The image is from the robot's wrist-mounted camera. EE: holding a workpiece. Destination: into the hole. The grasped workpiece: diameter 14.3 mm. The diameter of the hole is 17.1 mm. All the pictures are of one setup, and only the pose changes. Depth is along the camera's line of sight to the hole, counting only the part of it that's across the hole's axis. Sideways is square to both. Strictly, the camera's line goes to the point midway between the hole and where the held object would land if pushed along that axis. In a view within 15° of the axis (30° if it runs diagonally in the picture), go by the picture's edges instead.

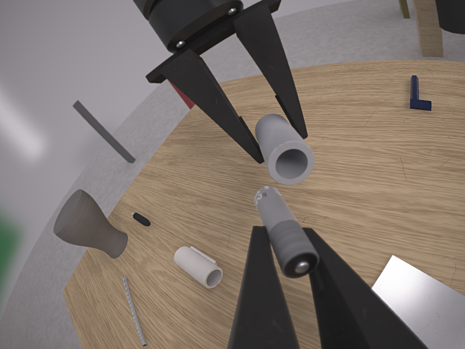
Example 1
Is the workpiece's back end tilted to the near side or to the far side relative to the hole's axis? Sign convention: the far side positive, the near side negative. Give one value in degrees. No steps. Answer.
-3

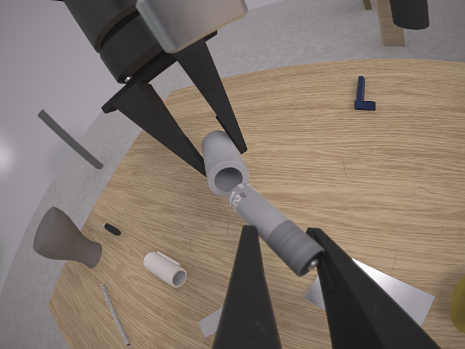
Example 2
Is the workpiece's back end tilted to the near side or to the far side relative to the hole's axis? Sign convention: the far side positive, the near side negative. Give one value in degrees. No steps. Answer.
+9

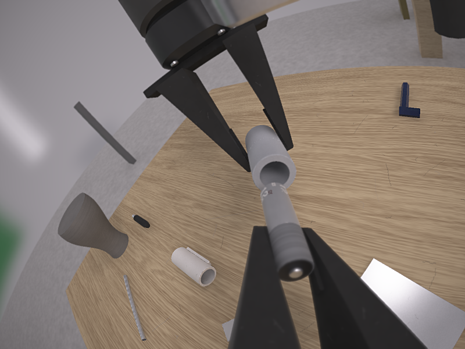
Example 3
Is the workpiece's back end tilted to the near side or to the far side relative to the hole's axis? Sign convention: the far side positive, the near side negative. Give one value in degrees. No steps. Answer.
0

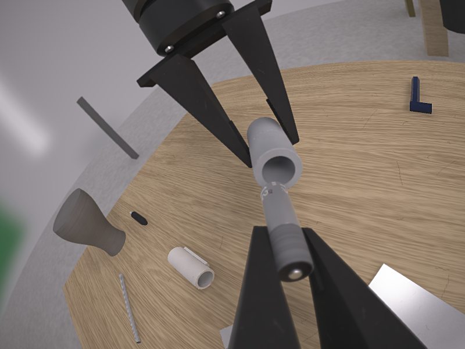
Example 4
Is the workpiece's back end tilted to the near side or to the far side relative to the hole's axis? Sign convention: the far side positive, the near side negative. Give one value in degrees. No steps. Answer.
+1

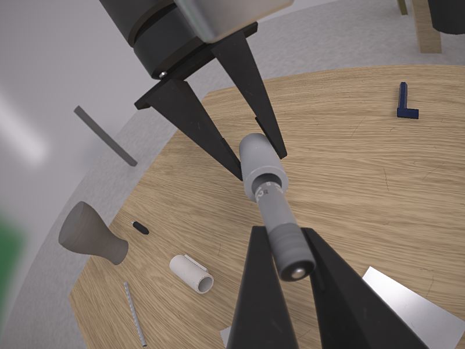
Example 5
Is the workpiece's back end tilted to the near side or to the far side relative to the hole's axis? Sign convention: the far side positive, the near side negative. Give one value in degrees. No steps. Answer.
+2

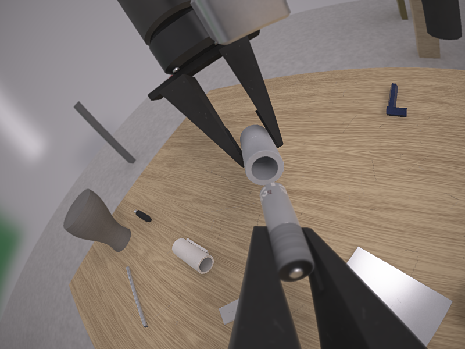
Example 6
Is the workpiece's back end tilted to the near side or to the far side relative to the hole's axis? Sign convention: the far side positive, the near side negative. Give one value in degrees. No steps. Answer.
0

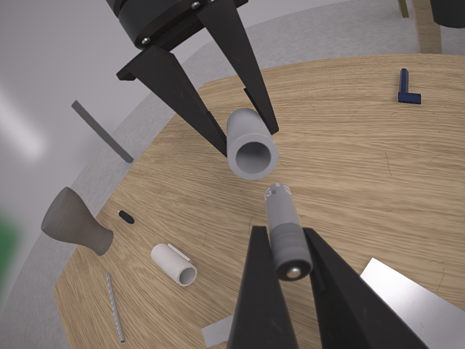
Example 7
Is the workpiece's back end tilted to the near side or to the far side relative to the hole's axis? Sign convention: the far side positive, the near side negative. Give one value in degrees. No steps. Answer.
-2

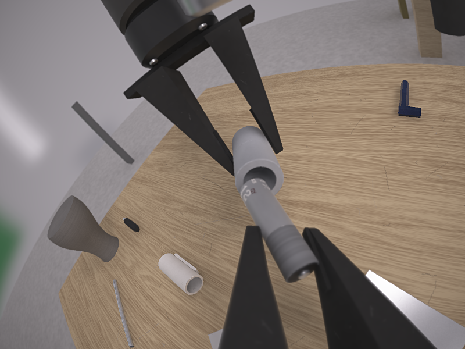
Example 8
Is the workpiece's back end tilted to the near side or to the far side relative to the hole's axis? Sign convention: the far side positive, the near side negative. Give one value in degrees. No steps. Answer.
+13
